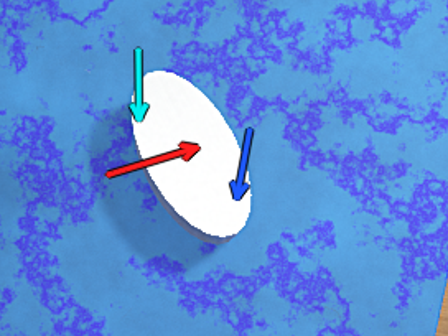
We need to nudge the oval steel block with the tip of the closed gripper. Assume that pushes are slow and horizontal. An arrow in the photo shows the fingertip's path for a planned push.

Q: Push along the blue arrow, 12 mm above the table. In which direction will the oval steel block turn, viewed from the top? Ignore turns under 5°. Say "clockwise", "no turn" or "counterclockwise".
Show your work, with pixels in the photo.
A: The push goes from (249, 130) to (237, 197).
In the photo, it goes mostly down.
The center of mass is at (189, 161).
The push's line passes right of the center of mass.
Pushing down, right of the center of mass, turns it clockwise.
Answer: clockwise
